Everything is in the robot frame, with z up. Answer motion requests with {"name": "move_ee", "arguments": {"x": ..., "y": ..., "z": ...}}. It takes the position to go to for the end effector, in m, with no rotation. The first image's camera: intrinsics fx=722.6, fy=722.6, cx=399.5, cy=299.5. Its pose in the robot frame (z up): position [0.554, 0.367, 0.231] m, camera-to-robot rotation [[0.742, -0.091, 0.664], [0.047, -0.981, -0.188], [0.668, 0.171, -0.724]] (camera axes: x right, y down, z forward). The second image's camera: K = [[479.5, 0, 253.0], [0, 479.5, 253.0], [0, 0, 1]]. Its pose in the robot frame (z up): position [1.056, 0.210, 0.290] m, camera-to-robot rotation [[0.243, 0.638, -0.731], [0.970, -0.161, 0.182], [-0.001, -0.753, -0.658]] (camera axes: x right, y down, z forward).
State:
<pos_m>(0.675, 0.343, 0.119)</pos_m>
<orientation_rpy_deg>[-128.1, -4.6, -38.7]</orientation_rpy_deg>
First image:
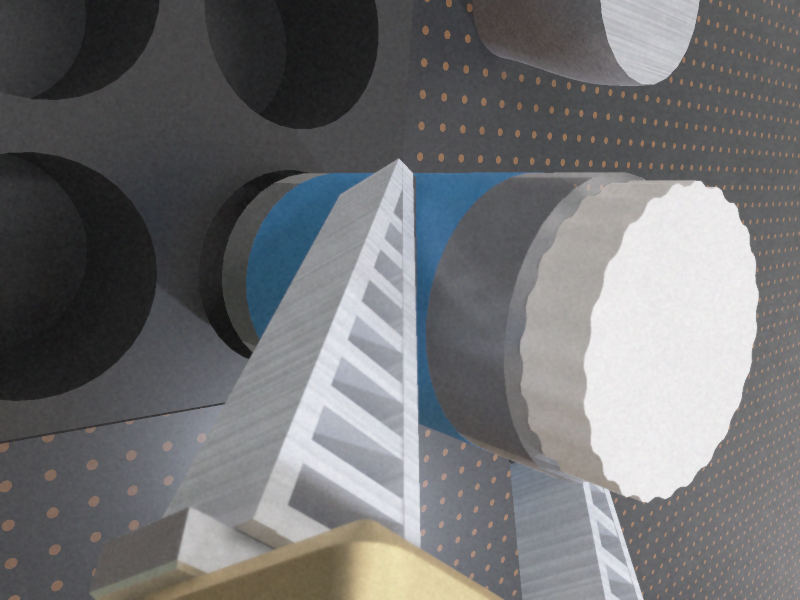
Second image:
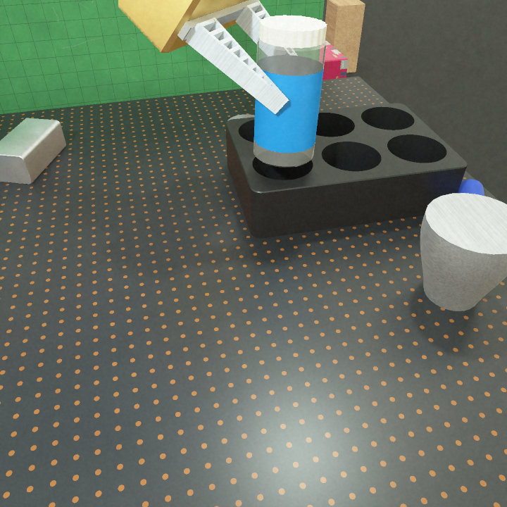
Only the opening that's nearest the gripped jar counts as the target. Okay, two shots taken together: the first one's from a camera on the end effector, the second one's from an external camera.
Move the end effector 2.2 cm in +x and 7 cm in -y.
{"name": "move_ee", "arguments": {"x": 0.697, "y": 0.273, "z": 0.119}}
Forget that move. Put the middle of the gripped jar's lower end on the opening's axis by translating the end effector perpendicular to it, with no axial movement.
{"name": "move_ee", "arguments": {"x": 0.675, "y": 0.343, "z": 0.119}}
